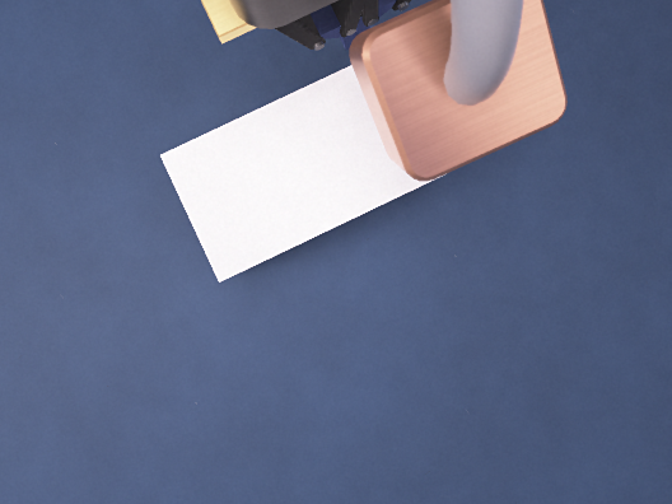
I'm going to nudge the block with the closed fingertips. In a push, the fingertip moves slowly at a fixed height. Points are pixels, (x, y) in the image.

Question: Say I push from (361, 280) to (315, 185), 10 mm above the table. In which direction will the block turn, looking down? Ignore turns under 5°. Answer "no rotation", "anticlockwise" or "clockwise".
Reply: no rotation
